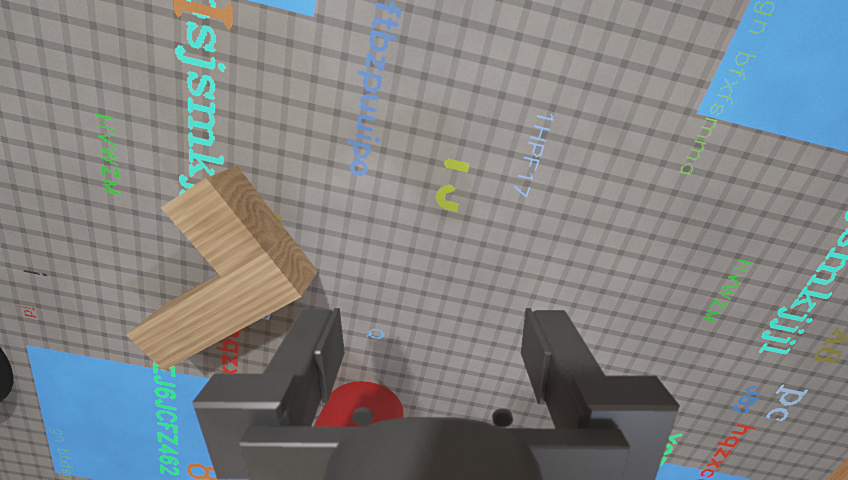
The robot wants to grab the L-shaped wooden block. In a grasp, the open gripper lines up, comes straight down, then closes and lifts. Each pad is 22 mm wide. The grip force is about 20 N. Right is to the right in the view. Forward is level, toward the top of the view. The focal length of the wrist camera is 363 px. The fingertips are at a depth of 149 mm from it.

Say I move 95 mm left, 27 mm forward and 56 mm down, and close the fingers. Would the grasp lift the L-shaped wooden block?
Yes

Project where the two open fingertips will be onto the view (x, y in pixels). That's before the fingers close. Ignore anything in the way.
[184, 222] and [322, 221]

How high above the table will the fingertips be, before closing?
8 mm
